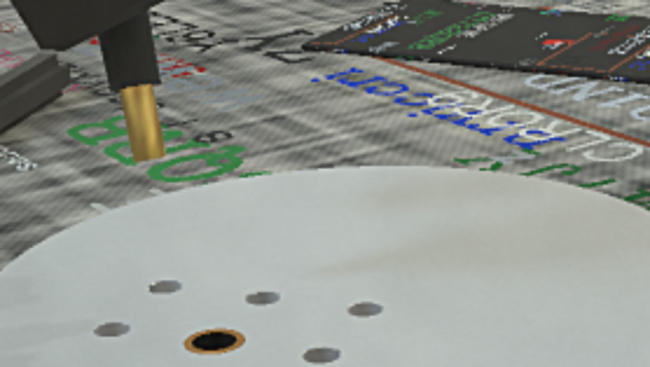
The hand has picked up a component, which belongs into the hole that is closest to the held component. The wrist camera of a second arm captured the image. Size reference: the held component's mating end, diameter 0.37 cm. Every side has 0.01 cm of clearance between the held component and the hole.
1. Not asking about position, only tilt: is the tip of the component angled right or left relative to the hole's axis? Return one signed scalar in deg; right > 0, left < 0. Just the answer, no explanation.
5
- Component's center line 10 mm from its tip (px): (131, 65)
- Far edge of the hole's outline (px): (164, 280)
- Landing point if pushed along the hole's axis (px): (166, 293)
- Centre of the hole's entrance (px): (165, 286)
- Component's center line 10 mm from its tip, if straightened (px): (139, 66)
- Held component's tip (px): (150, 159)
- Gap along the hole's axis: 15.5 mm
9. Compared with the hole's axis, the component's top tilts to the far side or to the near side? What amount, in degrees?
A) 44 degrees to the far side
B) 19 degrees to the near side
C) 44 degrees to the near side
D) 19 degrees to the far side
D
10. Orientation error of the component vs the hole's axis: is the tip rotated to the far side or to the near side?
Near side
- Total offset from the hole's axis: 2.1 mm
